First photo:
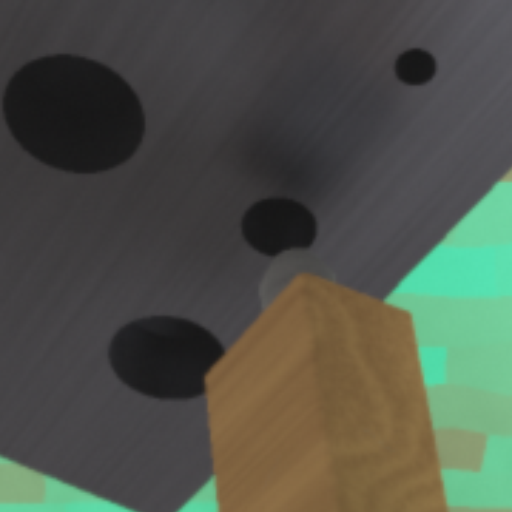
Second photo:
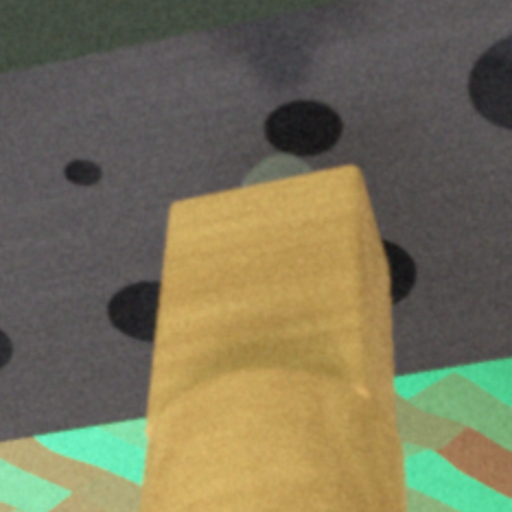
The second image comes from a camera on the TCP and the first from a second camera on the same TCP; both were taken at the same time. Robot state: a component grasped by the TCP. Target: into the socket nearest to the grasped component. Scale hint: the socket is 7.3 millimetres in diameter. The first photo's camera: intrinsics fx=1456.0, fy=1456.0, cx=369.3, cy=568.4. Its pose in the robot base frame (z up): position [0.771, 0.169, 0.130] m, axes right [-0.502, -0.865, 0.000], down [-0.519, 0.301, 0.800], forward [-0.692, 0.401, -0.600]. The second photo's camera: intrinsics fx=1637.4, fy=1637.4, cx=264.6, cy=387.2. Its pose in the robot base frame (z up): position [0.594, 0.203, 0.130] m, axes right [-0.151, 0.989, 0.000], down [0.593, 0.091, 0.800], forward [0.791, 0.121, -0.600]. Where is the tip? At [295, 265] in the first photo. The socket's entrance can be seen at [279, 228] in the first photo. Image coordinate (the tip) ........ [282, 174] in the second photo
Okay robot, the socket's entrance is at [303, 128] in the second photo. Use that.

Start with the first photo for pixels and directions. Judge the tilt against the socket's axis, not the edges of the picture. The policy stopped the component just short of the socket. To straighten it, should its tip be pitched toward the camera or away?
Its tip should be pitched away from the camera.

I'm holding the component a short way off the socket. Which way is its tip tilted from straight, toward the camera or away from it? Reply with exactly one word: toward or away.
toward

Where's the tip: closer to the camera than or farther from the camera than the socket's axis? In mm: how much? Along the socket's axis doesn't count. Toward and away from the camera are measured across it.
Closer, 1.0 mm

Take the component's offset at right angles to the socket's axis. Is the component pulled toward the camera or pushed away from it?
pulled

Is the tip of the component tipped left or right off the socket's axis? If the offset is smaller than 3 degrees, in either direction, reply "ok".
Left

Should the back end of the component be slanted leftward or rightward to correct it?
It should be slanted leftward.
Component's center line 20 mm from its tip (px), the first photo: [320, 444]
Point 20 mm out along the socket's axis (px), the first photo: [270, 380]
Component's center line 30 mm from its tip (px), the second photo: [276, 408]
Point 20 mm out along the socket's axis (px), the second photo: [306, 297]
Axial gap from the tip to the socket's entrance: 6.3 mm
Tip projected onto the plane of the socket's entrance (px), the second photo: [282, 125]
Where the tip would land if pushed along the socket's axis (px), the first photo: [297, 220]
